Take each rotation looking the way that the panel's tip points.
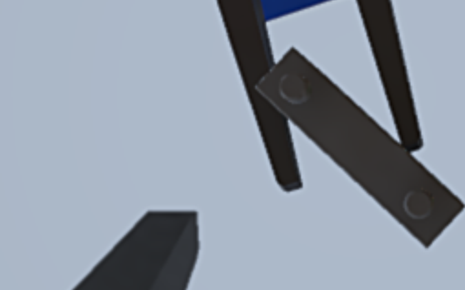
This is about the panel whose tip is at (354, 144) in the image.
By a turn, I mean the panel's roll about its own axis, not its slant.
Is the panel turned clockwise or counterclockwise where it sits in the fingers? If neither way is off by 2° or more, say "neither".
clockwise
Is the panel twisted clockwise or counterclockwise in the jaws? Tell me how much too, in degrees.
29.3° clockwise
